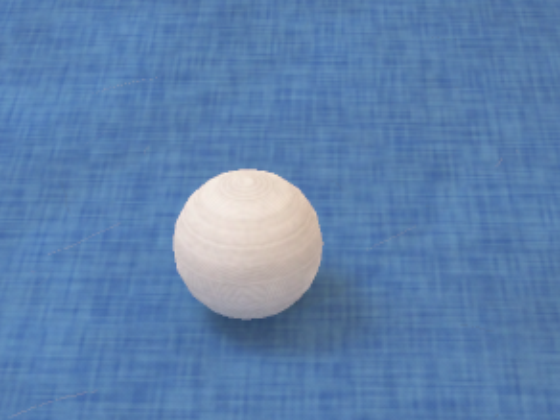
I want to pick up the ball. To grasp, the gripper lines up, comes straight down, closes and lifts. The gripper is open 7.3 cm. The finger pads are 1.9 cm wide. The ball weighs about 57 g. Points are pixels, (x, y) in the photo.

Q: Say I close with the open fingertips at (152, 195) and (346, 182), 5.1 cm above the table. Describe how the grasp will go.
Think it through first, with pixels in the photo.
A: Way in: clear.
The fingers overlap it by 0.6 cm from their tips.
They meet a corner or a slope.
That's too steep for friction to hold.
Answer: It slips out of the fingers as they lift.
